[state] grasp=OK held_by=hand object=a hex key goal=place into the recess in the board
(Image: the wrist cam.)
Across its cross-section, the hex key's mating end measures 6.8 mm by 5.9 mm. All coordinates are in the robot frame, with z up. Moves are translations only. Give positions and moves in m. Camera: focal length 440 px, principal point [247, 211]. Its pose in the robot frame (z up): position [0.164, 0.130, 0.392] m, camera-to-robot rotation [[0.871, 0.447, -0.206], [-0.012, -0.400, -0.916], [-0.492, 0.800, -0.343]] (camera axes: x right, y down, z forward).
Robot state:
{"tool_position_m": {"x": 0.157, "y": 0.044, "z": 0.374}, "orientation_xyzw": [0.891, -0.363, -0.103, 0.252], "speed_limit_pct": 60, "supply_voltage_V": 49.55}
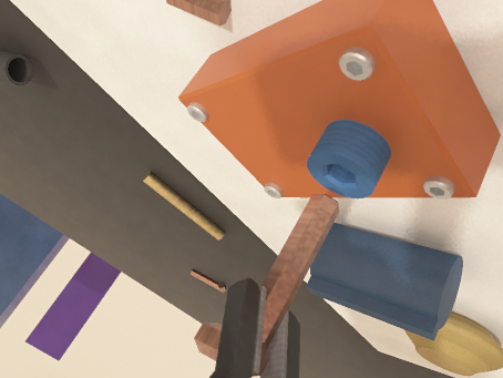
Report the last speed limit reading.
60%
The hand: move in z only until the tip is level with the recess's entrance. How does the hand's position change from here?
{"x": 0.000, "y": 0.000, "z": -0.007}
